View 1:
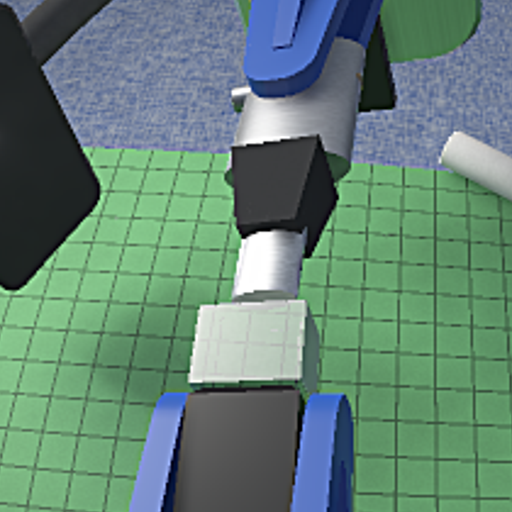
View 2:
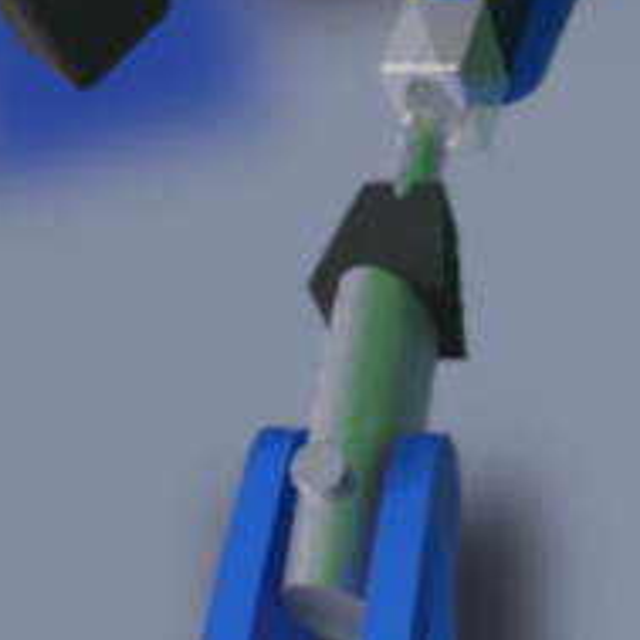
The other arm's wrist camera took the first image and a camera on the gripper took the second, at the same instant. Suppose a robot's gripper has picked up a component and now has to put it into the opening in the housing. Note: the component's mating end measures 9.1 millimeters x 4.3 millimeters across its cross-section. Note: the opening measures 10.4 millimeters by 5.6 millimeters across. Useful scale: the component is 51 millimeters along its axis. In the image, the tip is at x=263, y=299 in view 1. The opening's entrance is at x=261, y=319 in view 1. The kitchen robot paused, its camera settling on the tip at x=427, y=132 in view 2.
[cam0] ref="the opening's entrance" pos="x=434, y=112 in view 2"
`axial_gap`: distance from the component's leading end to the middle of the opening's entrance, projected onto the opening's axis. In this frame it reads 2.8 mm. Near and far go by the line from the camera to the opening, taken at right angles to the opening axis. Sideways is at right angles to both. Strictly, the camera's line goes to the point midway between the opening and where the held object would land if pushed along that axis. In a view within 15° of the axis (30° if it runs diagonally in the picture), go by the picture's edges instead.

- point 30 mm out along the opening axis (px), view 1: x=285, y=141
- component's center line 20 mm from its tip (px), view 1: x=283, y=187
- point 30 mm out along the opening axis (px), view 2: x=356, y=361
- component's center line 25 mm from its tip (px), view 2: x=386, y=342
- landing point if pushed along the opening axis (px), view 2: x=434, y=112
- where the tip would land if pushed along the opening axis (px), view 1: x=261, y=319

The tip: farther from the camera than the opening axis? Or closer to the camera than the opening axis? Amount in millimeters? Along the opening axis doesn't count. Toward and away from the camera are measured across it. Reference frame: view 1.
0.0 mm

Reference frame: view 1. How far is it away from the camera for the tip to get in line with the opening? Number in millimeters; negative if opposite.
0.0

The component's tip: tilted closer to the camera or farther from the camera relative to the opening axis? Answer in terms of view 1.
closer

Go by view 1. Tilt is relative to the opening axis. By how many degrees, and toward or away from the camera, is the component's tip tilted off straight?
5 degrees, toward the camera.

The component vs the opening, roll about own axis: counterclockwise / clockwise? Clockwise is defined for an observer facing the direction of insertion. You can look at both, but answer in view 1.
clockwise

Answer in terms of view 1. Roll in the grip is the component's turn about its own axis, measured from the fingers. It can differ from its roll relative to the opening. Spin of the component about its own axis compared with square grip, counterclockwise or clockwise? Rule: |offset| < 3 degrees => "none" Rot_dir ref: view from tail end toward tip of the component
none
